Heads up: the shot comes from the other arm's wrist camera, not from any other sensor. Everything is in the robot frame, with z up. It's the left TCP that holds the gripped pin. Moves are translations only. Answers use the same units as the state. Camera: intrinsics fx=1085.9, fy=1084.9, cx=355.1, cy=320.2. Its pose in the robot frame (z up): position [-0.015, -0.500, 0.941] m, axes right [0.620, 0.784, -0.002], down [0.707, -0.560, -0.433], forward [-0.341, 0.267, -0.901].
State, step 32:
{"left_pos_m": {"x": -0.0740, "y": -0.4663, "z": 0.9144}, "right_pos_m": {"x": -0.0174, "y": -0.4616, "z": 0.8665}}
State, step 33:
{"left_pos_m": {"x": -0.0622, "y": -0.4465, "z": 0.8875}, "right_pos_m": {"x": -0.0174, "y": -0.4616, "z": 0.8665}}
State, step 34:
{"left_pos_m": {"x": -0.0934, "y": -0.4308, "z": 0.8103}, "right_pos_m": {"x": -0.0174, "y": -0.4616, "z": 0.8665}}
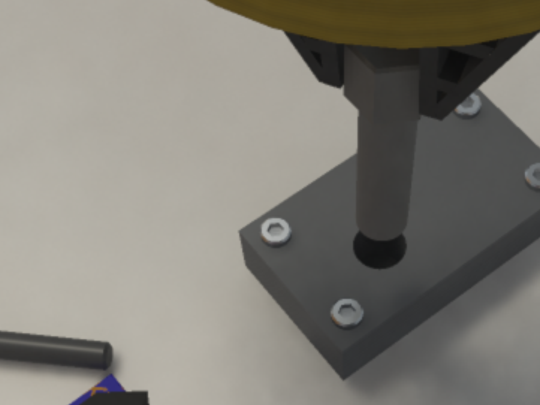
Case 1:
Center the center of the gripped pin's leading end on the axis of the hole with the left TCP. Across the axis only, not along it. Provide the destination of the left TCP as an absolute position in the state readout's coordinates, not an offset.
{"x": -0.0987, "y": -0.4265, "z": 0.8103}
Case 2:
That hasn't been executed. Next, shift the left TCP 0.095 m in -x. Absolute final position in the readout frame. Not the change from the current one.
{"x": -0.1884, "y": -0.4308, "z": 0.8103}
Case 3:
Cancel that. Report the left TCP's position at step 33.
{"x": -0.0622, "y": -0.4465, "z": 0.8875}
